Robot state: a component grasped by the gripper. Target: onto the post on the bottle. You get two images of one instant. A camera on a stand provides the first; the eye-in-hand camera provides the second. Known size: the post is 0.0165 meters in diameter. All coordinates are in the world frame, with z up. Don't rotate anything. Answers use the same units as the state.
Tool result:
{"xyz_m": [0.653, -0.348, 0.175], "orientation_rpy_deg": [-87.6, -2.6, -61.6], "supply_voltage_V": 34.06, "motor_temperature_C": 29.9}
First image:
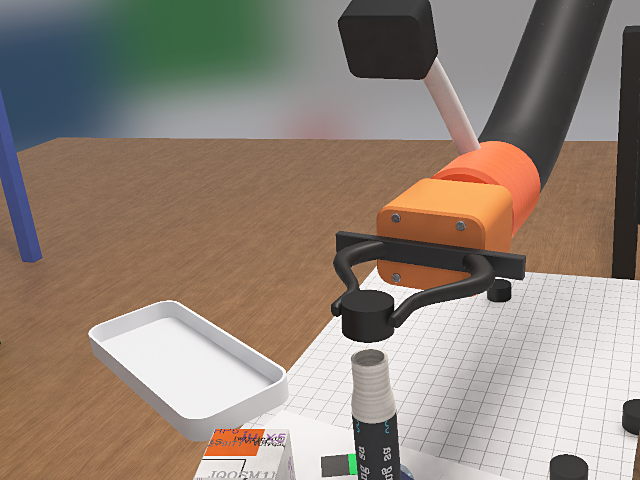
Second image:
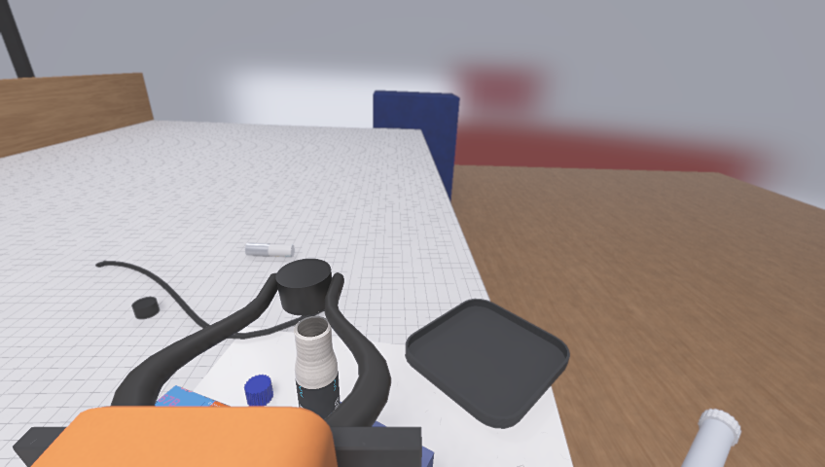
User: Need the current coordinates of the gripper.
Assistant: [0.653, -0.348, 0.175]

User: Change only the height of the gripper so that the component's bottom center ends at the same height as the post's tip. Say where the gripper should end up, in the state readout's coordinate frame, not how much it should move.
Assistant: [0.653, -0.348, 0.161]

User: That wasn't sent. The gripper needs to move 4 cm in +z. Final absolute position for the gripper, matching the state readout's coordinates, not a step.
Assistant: [0.653, -0.348, 0.215]
